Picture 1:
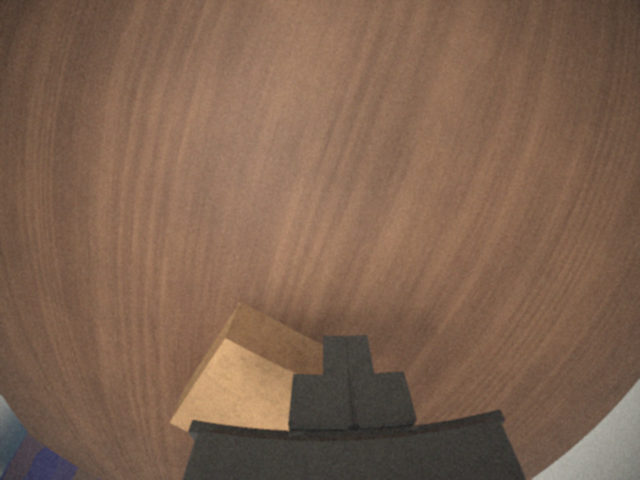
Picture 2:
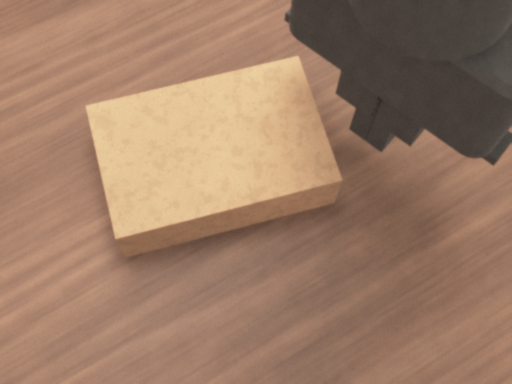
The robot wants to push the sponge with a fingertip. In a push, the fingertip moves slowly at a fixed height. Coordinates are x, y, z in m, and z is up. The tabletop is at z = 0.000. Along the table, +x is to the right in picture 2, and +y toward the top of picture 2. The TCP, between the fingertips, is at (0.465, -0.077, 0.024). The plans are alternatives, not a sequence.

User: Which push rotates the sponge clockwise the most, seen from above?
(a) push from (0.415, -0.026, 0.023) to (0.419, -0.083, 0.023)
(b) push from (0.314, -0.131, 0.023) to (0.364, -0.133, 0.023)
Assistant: (a)

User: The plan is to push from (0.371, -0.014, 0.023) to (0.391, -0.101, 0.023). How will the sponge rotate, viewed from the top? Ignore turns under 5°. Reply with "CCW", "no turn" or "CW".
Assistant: no turn

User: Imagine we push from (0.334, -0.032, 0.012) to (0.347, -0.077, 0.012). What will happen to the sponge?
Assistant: It slides, and turns counterclockwise by about 20° (seen from above).

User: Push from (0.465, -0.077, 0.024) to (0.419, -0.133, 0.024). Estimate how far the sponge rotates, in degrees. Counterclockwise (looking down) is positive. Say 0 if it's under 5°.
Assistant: -36

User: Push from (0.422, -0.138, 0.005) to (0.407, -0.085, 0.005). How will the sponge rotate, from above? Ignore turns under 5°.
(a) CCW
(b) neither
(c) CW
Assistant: a

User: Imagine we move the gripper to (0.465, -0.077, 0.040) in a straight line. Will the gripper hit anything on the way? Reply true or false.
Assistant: false

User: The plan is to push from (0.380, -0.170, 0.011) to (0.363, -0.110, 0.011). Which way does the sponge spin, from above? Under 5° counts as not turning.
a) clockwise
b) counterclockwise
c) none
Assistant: a

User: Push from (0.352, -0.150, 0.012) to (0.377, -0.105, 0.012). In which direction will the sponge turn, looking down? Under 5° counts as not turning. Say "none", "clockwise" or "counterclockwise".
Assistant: clockwise
